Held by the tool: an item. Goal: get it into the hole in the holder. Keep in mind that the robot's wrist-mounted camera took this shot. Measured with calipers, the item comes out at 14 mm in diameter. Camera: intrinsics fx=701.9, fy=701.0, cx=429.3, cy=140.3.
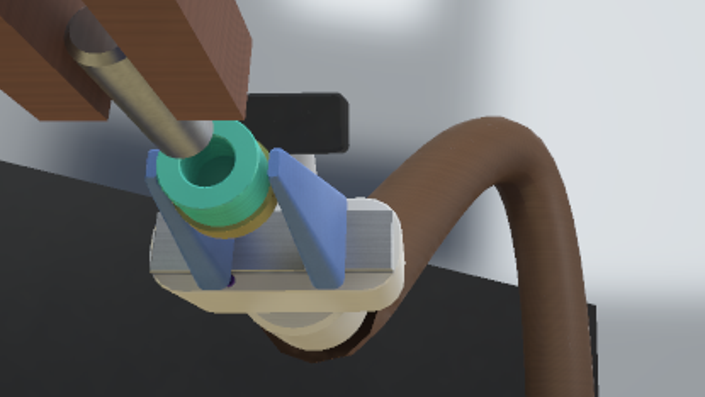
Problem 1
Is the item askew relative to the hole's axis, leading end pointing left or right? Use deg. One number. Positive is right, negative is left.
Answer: 0
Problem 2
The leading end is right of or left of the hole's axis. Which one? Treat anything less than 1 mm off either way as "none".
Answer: none
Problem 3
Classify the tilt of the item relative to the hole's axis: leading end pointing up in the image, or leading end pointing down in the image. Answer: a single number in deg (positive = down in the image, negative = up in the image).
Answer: 0
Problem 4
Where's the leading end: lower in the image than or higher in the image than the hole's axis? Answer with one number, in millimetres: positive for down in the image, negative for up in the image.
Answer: 0
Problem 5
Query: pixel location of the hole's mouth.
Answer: (207, 160)
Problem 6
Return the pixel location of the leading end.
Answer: (185, 133)
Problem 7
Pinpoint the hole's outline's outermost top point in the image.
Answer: (210, 135)
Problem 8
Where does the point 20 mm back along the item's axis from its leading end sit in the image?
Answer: (156, 97)
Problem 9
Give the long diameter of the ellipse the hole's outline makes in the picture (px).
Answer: 56 px
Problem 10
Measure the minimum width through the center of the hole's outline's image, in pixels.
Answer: 49 px
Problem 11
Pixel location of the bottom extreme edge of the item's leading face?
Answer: (182, 154)
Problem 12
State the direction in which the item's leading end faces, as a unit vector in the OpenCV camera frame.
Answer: [-0.01, 0.38, 0.93]
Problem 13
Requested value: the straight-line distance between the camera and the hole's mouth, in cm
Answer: 19.4 cm
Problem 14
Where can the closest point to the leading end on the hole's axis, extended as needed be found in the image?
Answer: (185, 133)
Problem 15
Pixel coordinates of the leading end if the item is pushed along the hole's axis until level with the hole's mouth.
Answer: (207, 160)
